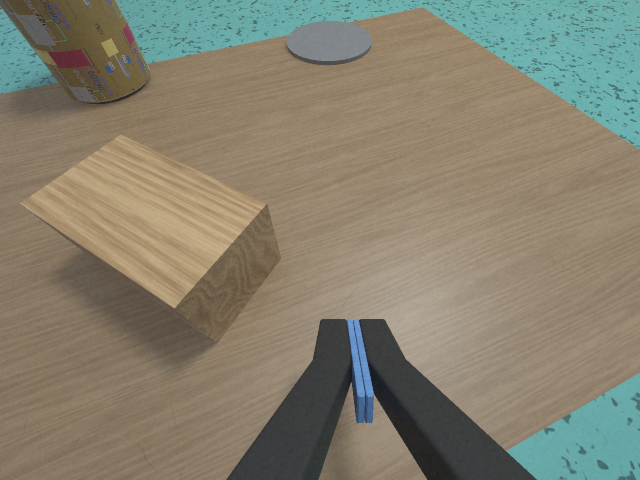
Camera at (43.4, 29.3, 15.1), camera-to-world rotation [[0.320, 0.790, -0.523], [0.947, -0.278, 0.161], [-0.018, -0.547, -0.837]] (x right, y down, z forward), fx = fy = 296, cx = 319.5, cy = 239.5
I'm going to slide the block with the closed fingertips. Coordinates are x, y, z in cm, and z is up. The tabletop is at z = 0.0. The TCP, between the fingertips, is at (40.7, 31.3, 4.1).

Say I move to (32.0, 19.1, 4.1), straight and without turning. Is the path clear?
No.

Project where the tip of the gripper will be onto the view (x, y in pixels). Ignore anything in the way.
(31, 237)
